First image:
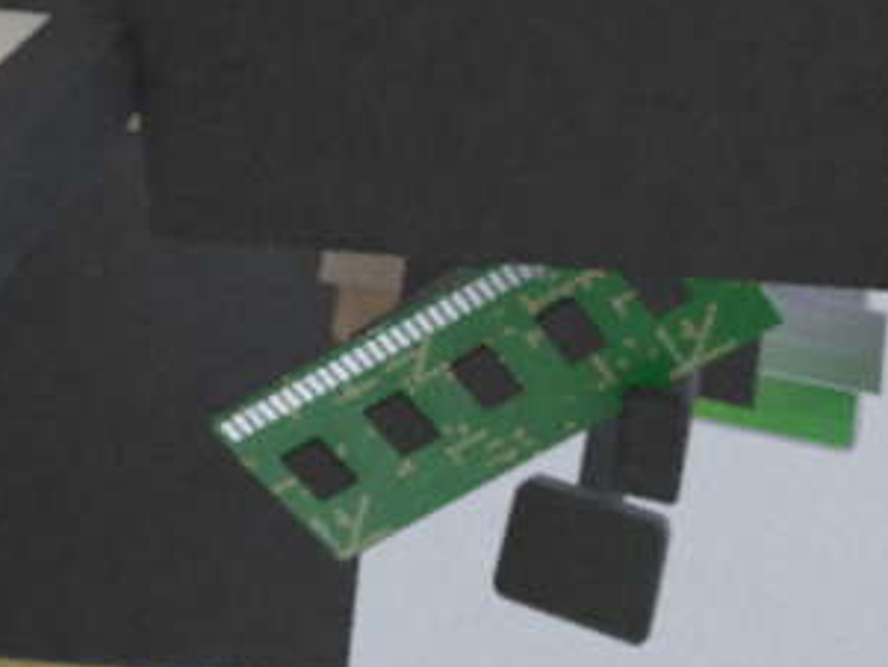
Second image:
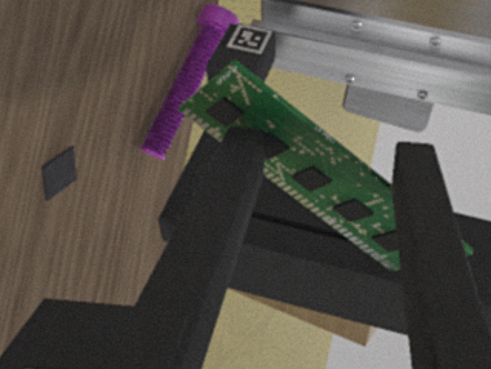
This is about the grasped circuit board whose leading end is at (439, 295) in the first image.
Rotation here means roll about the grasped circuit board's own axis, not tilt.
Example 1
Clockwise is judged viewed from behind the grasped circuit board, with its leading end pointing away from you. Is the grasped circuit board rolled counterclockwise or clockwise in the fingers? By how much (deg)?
Clockwise, 21°
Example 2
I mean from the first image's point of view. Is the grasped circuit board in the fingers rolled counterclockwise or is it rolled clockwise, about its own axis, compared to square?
Counterclockwise
